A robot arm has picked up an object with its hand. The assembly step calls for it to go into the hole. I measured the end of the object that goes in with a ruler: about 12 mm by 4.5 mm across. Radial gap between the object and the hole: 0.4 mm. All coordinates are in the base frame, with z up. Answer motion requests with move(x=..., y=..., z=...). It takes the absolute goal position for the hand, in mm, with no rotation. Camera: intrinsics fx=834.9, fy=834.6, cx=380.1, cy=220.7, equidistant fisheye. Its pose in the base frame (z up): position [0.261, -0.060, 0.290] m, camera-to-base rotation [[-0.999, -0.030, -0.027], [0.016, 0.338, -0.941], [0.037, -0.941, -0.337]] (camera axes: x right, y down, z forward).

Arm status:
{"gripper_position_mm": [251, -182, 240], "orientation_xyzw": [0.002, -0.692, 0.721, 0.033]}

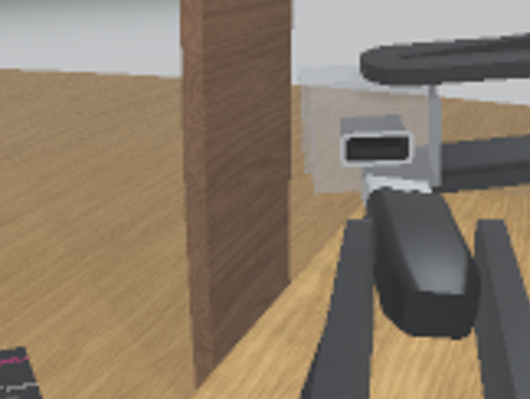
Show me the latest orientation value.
[0.002, -0.692, 0.721, 0.033]
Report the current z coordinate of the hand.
240 mm
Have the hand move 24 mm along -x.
move(x=227, y=-182, z=240)
